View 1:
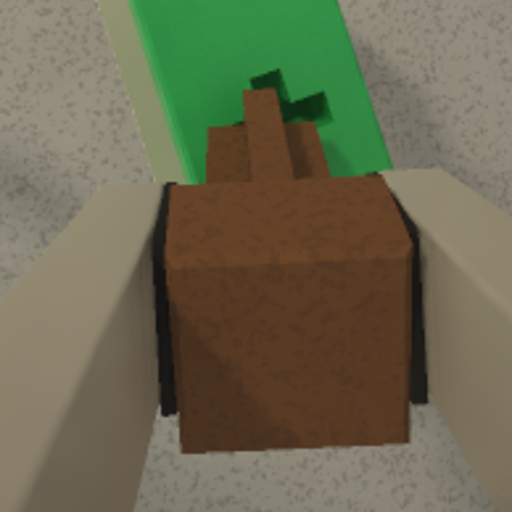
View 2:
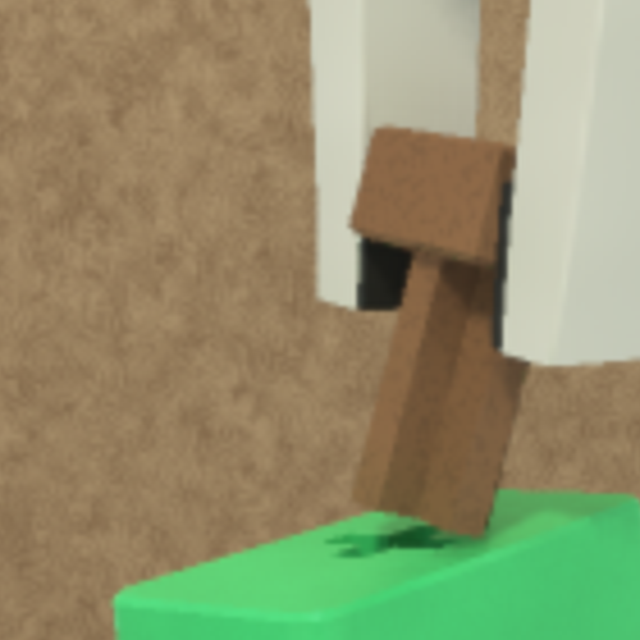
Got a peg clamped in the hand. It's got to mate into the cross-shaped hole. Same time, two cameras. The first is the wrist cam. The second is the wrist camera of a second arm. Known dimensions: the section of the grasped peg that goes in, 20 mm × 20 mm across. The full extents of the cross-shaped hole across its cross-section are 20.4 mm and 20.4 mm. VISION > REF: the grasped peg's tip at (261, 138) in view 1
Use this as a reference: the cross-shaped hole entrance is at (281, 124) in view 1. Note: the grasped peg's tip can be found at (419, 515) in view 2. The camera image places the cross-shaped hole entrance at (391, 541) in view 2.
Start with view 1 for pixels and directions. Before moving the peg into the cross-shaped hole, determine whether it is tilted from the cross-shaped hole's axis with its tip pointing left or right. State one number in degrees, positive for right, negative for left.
8.6
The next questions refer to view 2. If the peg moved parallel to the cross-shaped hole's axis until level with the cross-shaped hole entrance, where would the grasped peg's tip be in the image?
(422, 542)
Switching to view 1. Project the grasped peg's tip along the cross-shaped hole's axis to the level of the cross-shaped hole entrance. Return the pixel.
(256, 135)
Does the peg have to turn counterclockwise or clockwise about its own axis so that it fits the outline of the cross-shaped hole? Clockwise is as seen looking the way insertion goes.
counterclockwise
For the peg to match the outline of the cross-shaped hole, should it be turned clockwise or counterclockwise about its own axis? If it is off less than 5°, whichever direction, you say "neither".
counterclockwise
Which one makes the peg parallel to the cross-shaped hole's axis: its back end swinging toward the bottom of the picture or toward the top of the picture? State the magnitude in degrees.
18.5° up
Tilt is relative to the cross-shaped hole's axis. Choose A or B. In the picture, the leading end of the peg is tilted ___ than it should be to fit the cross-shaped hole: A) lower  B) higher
B
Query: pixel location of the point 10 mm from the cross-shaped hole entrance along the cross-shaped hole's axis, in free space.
(295, 133)
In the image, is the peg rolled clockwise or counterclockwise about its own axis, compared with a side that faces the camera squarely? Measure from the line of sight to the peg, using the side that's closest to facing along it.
clockwise
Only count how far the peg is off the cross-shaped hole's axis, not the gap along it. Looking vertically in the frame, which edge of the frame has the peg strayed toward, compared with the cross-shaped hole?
The bottom edge
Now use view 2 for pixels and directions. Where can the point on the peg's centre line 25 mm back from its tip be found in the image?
(465, 338)
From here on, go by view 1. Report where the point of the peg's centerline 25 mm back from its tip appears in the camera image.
(273, 221)
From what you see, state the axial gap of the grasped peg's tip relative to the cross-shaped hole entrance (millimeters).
3.7
